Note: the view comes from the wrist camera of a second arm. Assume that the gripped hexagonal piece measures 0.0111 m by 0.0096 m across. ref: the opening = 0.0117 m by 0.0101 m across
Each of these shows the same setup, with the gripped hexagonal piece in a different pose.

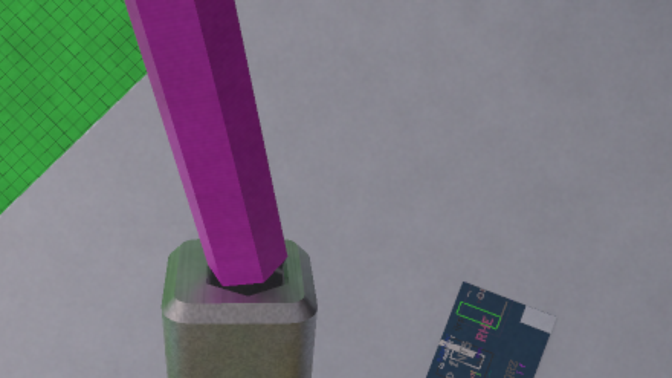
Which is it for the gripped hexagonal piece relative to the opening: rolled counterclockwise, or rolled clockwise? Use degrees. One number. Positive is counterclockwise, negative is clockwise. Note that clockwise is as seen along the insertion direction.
22
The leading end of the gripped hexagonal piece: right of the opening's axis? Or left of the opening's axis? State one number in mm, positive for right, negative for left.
0.0
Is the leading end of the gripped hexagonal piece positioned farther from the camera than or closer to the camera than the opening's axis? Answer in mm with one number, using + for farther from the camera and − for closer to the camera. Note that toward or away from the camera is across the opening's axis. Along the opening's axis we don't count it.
0.1
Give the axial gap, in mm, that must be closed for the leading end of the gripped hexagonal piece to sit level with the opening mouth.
1.5 mm

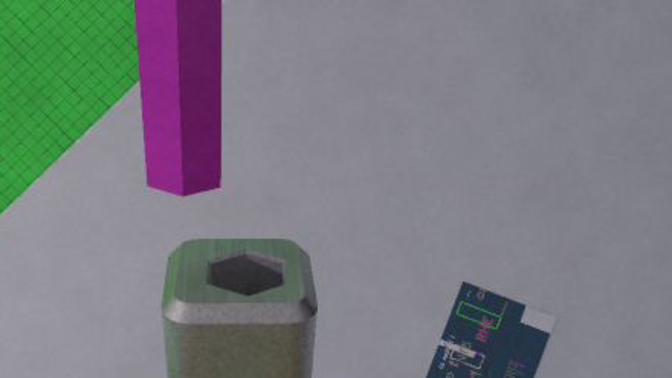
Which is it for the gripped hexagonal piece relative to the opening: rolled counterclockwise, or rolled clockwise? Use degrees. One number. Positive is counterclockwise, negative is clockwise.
0
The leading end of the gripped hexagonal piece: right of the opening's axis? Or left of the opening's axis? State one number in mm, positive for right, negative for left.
-8.1
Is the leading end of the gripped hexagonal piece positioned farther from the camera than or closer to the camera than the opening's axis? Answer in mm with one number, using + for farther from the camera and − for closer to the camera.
6.6
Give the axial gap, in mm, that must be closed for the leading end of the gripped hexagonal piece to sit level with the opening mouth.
10.6 mm

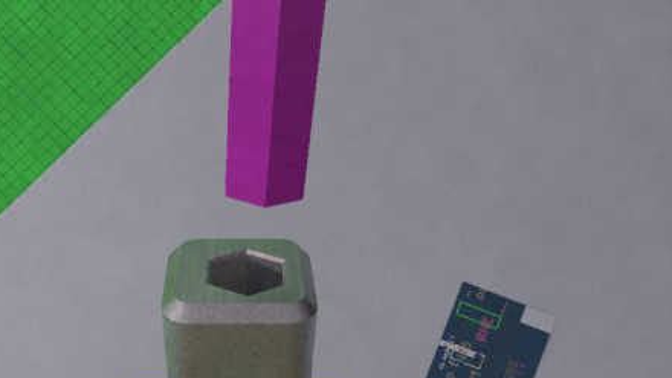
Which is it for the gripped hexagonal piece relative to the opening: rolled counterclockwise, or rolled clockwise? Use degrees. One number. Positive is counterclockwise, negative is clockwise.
0
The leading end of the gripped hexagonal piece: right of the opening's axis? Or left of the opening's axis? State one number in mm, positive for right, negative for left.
1.9
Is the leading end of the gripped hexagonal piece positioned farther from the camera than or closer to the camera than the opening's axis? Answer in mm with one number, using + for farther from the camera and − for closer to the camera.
0.1
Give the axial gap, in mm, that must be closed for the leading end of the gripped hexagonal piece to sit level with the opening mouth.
11.8 mm
